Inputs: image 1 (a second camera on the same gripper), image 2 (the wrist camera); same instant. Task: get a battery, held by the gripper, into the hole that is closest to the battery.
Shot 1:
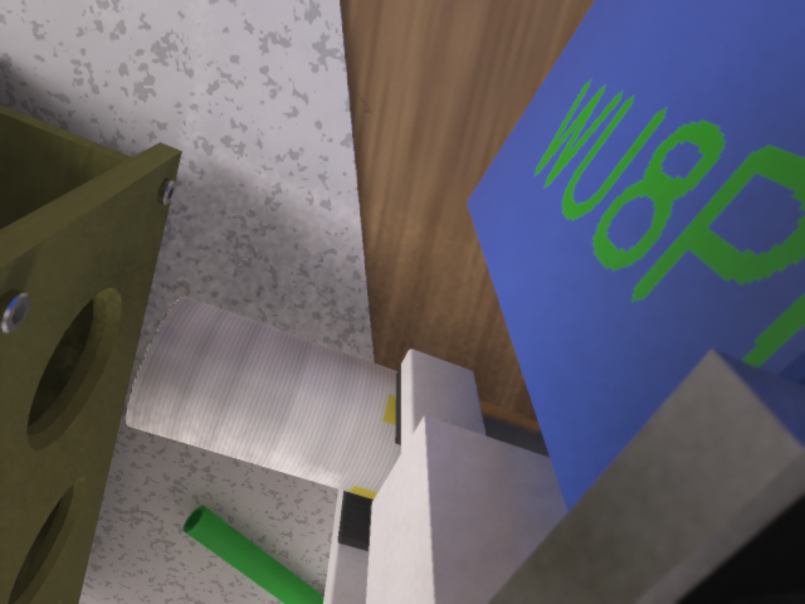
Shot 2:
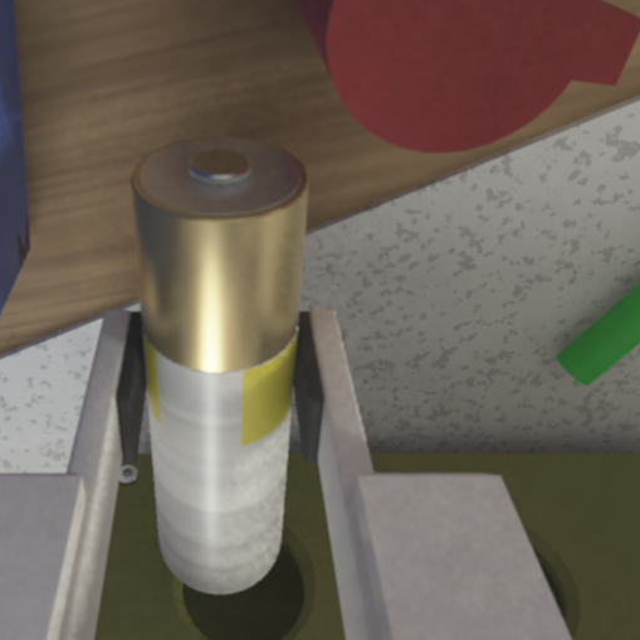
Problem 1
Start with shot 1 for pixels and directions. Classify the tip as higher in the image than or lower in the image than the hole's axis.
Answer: Higher
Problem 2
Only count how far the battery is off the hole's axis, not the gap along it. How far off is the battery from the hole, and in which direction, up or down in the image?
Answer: 4.5 mm up
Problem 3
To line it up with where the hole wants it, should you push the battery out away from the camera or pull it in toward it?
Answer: Push out
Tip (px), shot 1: (156, 358)
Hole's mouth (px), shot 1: (80, 366)
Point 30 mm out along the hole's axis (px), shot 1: (272, 427)
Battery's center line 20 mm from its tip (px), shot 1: (281, 399)
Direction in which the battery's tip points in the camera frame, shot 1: [-0.92, -0.35, -0.20]
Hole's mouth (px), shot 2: (243, 576)
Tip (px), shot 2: (220, 531)
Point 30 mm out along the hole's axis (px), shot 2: (247, 465)
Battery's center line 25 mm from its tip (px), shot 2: (220, 432)
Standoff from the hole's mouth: 9.8 mm
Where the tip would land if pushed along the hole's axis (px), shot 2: (220, 564)
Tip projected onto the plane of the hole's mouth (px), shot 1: (91, 337)
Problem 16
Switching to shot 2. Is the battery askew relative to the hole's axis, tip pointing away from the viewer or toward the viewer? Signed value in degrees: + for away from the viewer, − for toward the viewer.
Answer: 0
